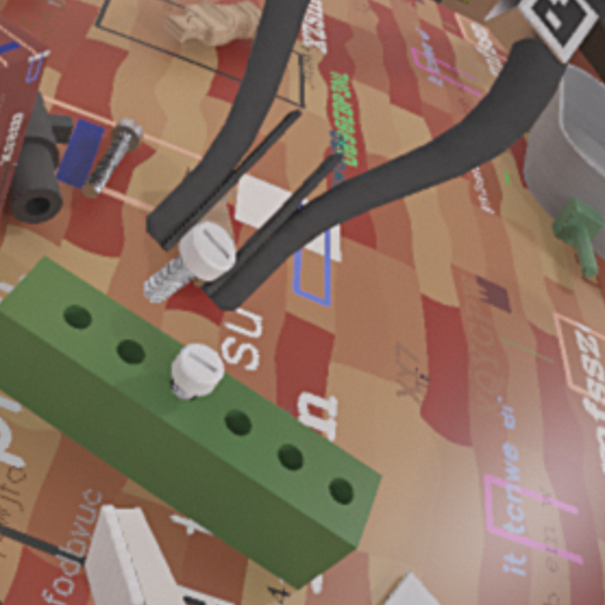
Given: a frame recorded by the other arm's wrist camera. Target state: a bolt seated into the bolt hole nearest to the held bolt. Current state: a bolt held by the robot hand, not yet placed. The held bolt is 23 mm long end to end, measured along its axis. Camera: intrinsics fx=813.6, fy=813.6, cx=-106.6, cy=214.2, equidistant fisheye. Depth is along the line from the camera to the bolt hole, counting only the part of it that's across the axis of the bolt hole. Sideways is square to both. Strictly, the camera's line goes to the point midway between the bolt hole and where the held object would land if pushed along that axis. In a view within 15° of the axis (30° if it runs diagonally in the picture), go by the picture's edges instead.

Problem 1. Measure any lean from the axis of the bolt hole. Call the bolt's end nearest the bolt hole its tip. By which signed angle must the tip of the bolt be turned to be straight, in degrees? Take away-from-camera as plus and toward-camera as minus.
-2.7°
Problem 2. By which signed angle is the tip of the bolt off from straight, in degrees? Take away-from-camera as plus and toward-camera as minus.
+2.7°
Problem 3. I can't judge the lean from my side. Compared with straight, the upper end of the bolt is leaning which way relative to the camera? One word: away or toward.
toward
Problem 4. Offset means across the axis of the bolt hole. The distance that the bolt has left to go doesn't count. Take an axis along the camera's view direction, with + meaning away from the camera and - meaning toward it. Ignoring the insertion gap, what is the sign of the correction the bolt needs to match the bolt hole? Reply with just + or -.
-
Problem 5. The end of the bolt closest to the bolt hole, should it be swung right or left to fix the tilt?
It should be swung right.
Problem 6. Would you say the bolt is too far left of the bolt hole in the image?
Yes
